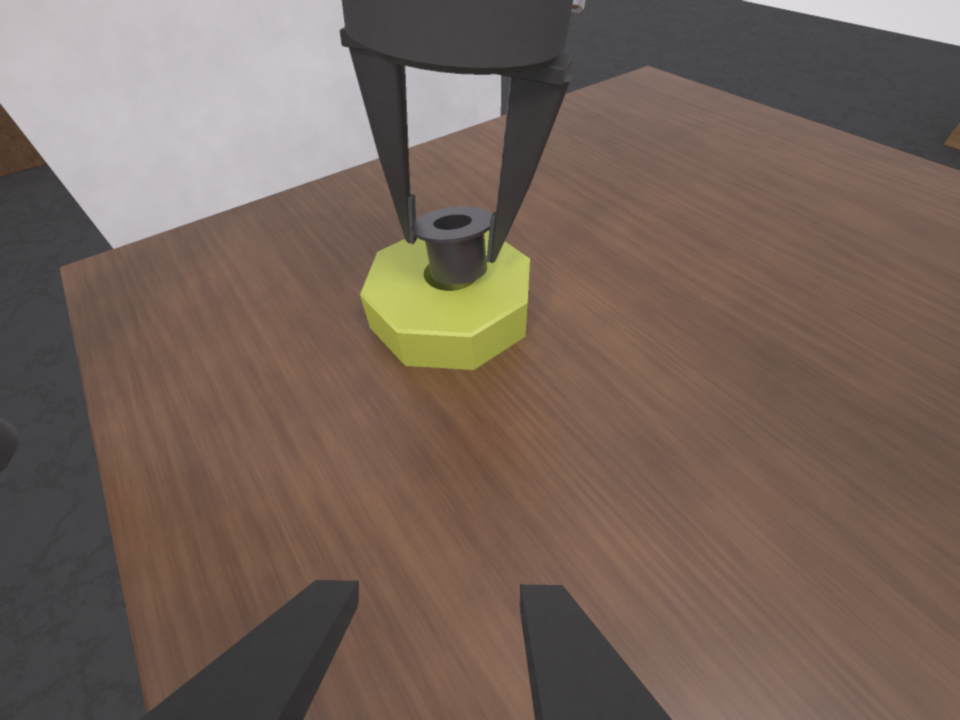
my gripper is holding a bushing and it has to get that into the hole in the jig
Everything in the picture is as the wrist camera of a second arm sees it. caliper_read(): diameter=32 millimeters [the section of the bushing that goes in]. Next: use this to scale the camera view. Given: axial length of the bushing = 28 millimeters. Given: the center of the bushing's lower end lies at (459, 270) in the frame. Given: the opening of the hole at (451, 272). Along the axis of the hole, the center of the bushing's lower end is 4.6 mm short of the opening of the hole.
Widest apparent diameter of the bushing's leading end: 57 px
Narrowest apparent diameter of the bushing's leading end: 26 px
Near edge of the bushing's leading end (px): (460, 284)
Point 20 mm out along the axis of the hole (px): (448, 243)
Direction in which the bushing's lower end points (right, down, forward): [0.09, 0.78, 0.62]
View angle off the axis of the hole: 51°
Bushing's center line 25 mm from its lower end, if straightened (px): (455, 232)
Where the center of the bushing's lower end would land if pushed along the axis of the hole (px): (459, 276)

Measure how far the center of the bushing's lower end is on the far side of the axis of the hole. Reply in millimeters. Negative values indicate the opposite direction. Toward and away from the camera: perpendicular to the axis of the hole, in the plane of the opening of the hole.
-4.5

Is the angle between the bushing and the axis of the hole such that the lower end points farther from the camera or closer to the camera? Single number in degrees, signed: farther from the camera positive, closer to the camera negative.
-12
